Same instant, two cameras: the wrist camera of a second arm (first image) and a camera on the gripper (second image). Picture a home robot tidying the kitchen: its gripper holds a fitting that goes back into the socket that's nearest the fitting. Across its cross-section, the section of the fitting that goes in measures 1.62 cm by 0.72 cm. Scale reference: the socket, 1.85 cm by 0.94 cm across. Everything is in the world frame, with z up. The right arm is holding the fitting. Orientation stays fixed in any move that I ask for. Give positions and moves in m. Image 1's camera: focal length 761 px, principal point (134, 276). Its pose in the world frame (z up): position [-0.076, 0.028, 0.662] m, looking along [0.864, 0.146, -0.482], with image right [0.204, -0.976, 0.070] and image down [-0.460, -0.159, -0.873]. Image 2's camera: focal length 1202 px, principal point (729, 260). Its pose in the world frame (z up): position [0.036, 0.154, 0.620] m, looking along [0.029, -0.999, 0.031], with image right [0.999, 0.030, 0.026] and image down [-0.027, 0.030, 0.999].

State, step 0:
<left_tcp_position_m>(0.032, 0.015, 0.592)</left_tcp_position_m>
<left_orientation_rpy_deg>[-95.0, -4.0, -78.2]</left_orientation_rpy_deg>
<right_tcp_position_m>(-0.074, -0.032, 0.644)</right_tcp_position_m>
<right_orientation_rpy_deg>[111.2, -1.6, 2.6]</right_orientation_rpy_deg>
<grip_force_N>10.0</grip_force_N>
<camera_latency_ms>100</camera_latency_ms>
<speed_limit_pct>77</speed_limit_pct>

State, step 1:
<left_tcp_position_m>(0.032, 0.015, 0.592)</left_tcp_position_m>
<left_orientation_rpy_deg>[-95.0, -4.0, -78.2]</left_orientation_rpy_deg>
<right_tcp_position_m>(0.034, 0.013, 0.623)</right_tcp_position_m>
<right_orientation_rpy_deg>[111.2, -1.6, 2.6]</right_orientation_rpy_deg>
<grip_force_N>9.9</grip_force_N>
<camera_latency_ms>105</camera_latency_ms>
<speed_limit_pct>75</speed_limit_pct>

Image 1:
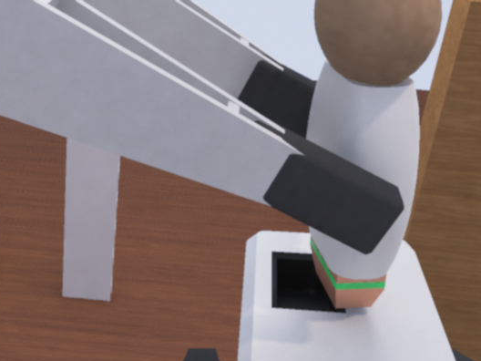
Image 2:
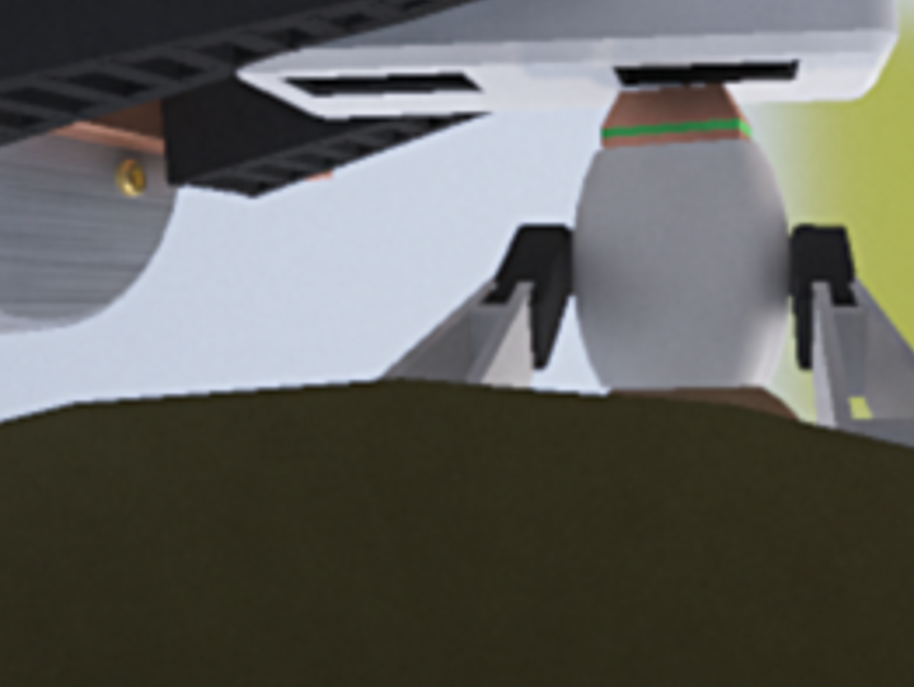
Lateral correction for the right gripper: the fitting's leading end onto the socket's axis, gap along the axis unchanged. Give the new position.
(0.038, 0.019, 0.623)
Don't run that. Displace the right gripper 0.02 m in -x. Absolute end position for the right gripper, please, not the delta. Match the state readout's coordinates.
(0.014, 0.013, 0.623)
